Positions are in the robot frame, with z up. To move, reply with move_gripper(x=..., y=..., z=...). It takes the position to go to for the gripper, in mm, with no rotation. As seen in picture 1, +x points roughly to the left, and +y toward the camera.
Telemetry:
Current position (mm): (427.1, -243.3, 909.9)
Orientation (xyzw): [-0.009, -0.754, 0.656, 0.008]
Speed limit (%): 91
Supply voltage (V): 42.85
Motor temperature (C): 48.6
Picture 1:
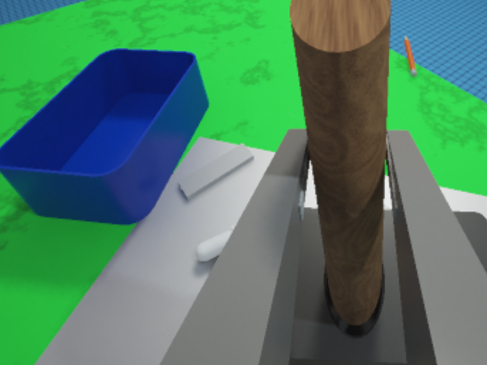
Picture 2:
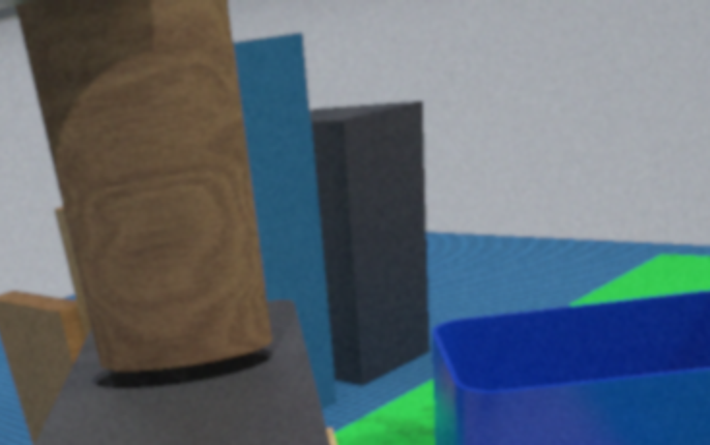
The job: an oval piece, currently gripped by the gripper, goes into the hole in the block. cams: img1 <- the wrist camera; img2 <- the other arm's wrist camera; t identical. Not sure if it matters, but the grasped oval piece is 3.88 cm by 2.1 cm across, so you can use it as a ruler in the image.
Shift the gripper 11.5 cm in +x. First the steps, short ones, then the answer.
Now at (427.1, -243.3, 909.9)
Move by (115.0, 0.0, 0.0)
x: 427.1 + 115.0 = 542.1
y: -243.3 + 0.0 = -243.3
z: 909.9 + 0.0 = 909.9
Answer: move_gripper(x=542.1, y=-243.3, z=909.9)
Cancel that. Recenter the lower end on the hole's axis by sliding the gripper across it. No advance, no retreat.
move_gripper(x=427.2, y=-241.9, z=909.9)
